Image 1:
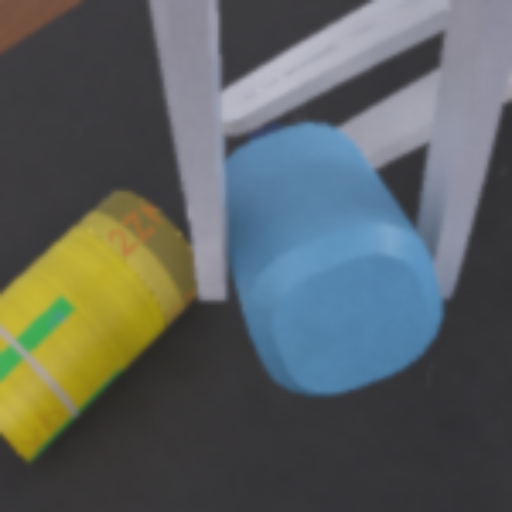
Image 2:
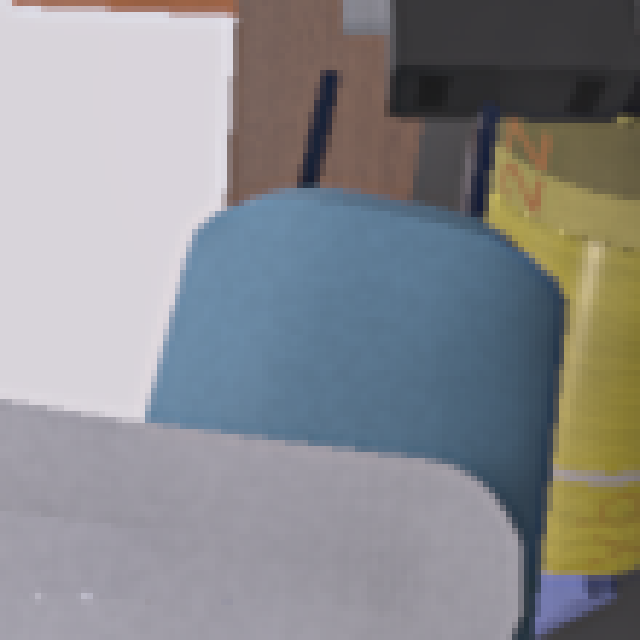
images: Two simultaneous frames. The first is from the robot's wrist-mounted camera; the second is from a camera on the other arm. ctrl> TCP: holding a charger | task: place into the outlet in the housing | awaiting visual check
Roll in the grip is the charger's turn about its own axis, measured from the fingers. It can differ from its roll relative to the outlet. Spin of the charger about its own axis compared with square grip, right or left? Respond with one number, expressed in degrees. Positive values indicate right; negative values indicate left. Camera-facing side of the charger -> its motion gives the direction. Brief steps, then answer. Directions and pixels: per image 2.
Across its leading end, its midline runs from (319, 89) to (494, 124)
Square in the fingers, that would run from (326, 73) to (484, 139)
So it's rolled about 18° left
Answer: -18

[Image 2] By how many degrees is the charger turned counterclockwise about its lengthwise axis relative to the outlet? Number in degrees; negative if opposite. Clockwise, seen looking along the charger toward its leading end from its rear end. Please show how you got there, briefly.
Across its leading end, its midline runs from (319, 89) to (494, 124)
Matched to the outlet, that would run from (319, 92) to (494, 121)
So it's rolled about 4° clockwise
Answer: -4

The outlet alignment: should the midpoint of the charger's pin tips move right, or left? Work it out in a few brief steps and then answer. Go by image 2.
Leading end at (407, 106), outlet at (510, 95)
Gap along the axis ≈ 1.9 mm
Pushed straight in, it lands at (407, 84)
Its miss has a component of 102.8 px left
Scale that way ≈ 12.34 px/mm
Offset = 102.8 / 12.34 = 8.3 mm
Answer: Right

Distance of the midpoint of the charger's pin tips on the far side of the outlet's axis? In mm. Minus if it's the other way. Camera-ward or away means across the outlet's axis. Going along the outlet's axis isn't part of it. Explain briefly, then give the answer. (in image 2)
Image 2: leading end at (407, 106), outlet at (510, 95)
Image 1: leading end at (274, 157), outlet at (281, 185)
Let g be the gap along the axis, d the offset away from image 2's camera, and s the offset to the right in image 2
s ≈ -8.3 mm
In image 2 it looks 0.7 mm out along the axis: 0.93 g + 0.37 d + 0.01 s = 0.7
In image 1 it looks -1.1 mm across the axis (right is positive): -0.91 d + 0.41 s = -1.1
Solving: g = 1.8 mm, d = -2.5 mm
Answer: -2.5

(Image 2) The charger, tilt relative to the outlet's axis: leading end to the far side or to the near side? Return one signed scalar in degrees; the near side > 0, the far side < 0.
-15

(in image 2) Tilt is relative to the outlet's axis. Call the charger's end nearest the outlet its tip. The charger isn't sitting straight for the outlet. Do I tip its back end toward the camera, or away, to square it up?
Away

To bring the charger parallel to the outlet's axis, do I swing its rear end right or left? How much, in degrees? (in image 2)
7 deg right

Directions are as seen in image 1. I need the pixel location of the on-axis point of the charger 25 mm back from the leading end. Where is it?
(303, 219)

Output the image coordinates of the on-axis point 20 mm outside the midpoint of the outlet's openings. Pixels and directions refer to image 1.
(284, 255)

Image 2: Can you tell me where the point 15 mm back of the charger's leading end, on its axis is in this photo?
(378, 271)

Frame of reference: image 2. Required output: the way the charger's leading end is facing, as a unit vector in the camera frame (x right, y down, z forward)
[0.14, -0.79, 0.59]

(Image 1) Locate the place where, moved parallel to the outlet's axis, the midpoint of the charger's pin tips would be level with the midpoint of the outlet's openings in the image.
(274, 151)
